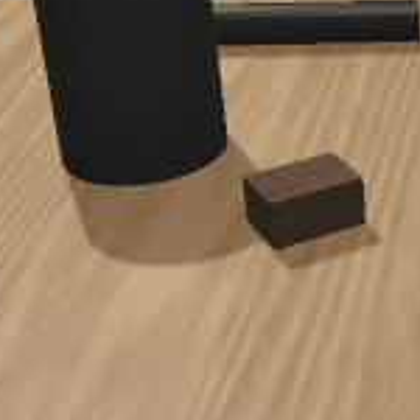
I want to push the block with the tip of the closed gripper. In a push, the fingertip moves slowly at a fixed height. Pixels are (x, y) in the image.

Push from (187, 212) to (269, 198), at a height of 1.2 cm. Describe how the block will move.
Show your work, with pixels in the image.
In the image, it goes mostly right.
The center of mass is at (304, 199). Projected to the push's height, it's at (303, 193).
The push's line passes through the center of mass.
Pushing right, through the center of mass, slides it with almost no turn.
Answer: It slides along with almost no turn.
